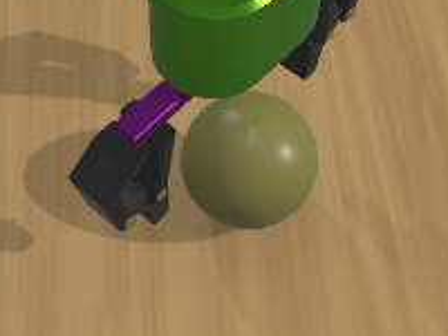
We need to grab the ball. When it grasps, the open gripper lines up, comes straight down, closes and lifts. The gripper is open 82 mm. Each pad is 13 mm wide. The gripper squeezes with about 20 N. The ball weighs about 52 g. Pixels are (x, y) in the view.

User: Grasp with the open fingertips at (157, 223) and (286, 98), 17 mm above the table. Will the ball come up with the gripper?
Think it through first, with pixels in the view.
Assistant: Way in: clear.
The fingers overlap it by 38 mm from their tips.
Width at the pads: 53 mm
Once gripped, the pads press on it about 10° from head-on.
Weight: about 52 g
Center of mass: (249, 160), 12 mm horizontally from the middle of where it's gripped
The pads can hold that.
Answer: Yes
